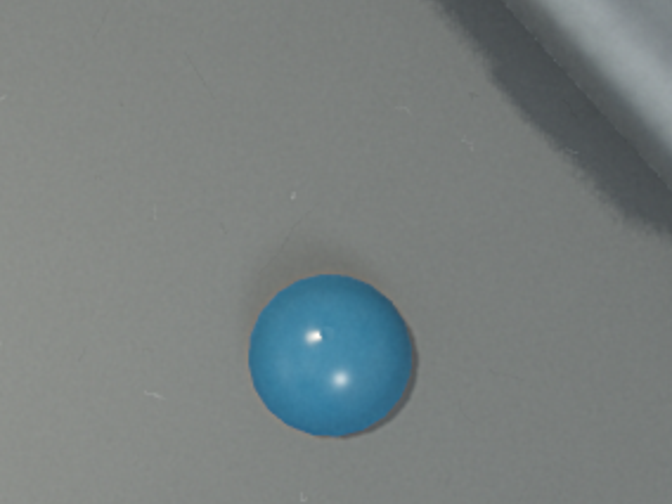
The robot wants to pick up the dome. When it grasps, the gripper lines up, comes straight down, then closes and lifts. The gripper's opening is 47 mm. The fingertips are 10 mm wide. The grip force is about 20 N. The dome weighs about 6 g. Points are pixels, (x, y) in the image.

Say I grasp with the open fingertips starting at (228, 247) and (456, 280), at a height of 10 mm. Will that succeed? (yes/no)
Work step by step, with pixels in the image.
Way in: clear.
The fingers overlap it by 2 mm from their tips.
They only catch its edge, so the first finger pushes it aside.
Answer: no
